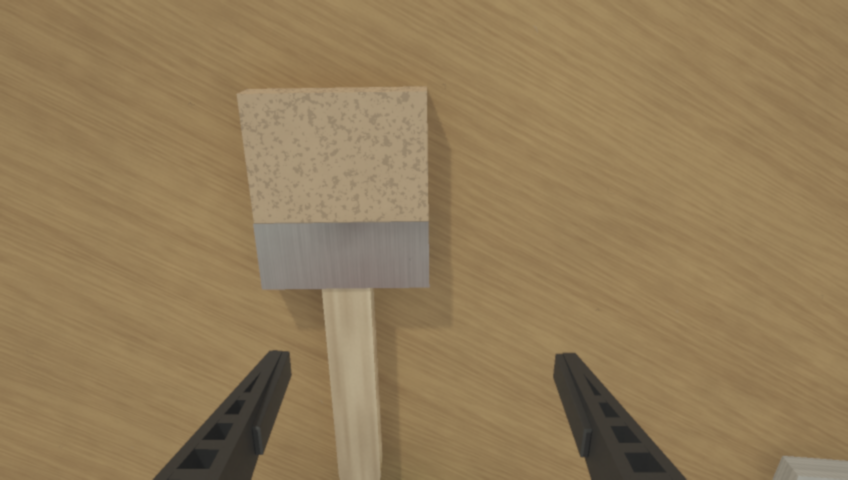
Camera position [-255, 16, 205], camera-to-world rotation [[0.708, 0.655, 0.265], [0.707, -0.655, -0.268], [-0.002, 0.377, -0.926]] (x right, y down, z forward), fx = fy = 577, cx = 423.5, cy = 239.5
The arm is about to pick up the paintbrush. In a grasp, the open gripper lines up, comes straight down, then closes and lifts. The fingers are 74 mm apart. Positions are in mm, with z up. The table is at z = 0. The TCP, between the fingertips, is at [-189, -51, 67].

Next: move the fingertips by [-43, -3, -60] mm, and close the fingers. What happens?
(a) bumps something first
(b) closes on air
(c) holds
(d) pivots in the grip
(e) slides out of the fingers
c
